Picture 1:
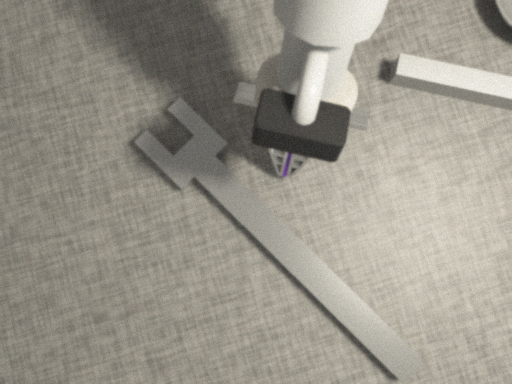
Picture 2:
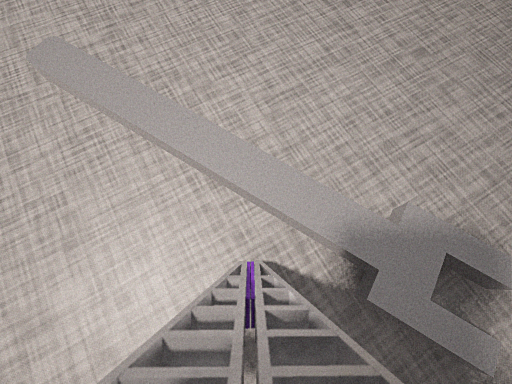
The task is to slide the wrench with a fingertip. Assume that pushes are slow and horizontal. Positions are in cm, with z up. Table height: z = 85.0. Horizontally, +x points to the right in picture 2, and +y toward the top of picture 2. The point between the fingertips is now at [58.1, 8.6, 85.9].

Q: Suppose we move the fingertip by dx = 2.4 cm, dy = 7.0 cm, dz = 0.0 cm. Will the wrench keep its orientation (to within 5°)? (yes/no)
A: no

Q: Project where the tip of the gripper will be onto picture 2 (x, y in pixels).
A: [293, 145]
